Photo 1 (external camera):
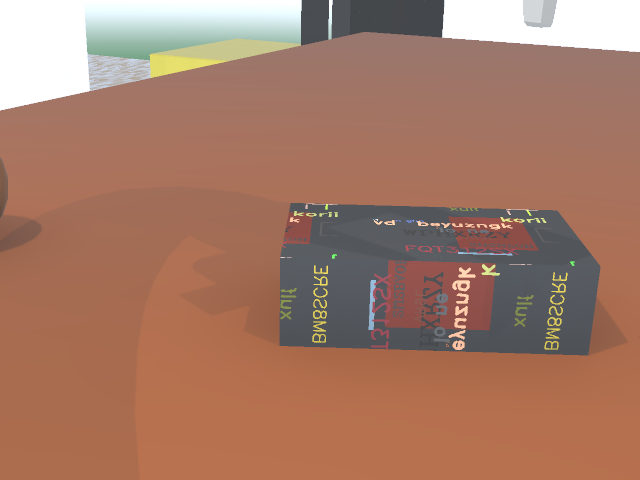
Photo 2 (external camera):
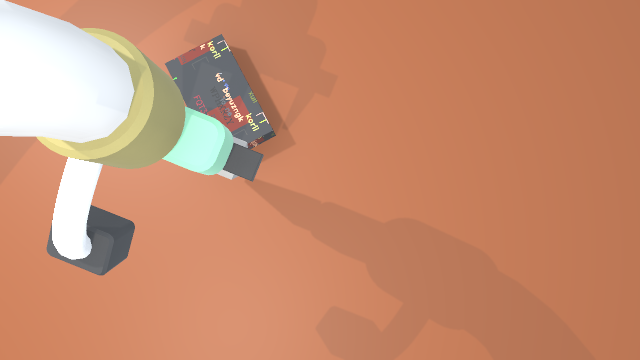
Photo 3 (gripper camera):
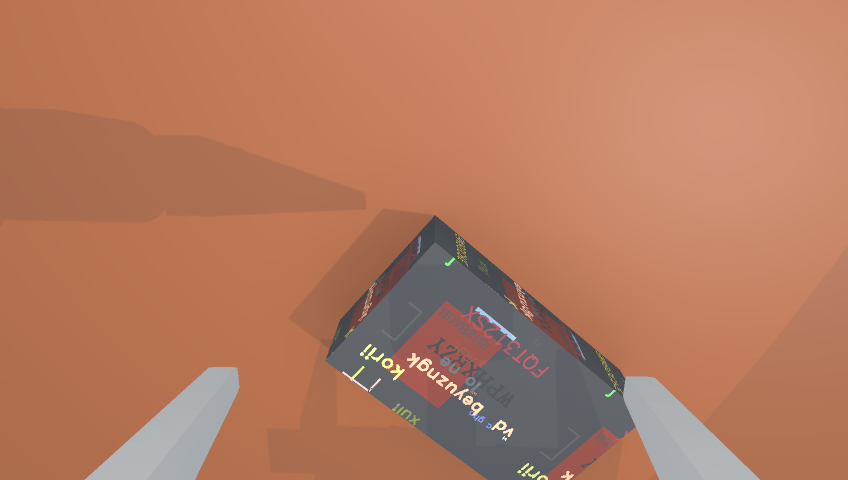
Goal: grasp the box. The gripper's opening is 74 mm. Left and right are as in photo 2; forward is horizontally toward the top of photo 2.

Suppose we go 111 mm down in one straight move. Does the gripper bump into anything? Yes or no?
Yes
